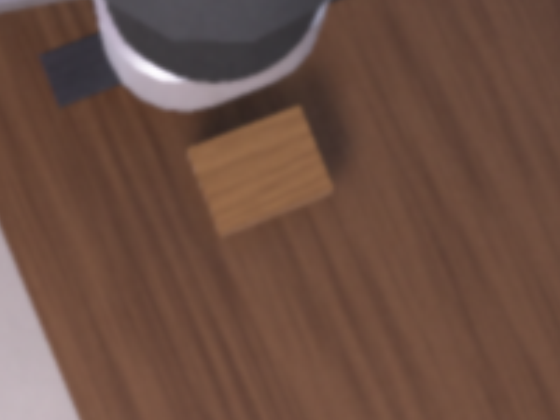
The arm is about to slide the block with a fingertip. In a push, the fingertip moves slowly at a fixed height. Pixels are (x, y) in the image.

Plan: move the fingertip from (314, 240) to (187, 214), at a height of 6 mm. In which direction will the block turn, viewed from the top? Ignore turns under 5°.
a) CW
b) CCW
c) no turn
a
